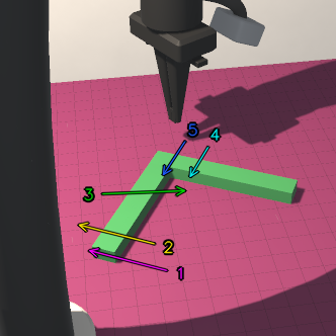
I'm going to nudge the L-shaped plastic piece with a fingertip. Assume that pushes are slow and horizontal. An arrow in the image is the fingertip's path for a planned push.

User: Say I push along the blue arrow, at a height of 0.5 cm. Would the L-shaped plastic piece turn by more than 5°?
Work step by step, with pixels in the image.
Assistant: The push goes from [185, 141] to [163, 174].
In the image, it goes mostly down.
The center of mass is at [181, 191].
The push's line passes left of the center of mass.
Pushing down, left of the center of mass, turns it counterclockwise.
Answer: Yes
